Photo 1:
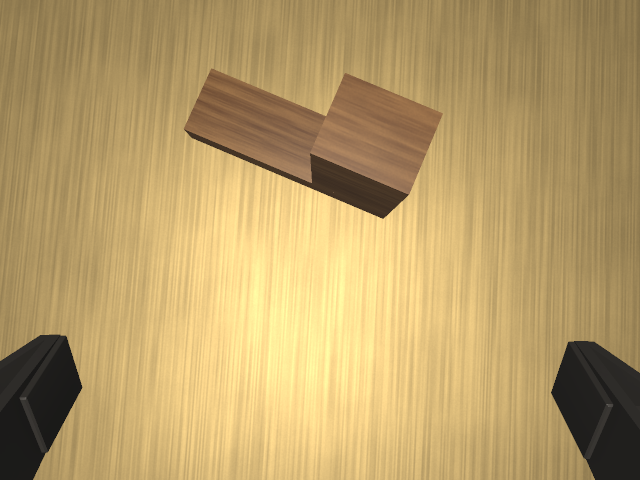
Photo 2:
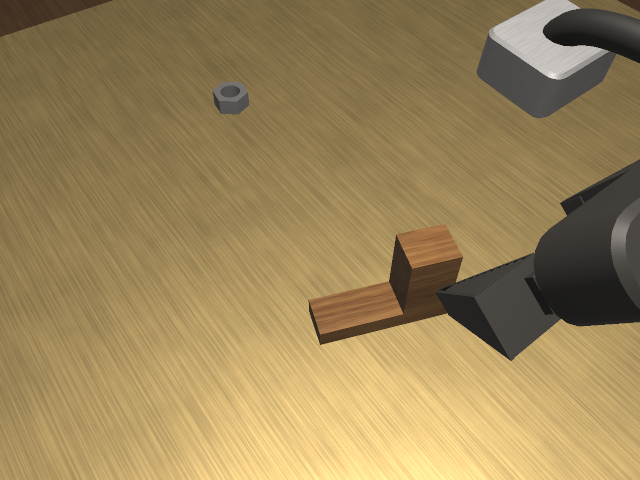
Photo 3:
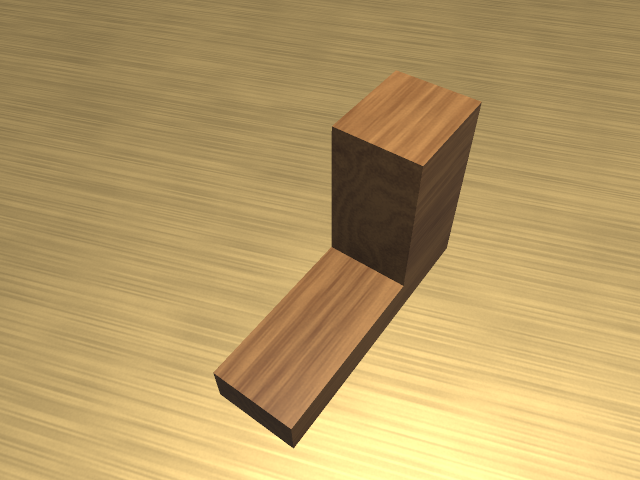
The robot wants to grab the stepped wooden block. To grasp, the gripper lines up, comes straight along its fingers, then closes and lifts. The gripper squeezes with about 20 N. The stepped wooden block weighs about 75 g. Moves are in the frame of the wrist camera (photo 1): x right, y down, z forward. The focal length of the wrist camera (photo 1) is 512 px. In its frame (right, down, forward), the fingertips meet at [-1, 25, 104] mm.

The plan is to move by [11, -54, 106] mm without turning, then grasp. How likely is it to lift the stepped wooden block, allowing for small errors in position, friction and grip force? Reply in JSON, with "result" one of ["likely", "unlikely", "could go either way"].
{"result": "likely"}
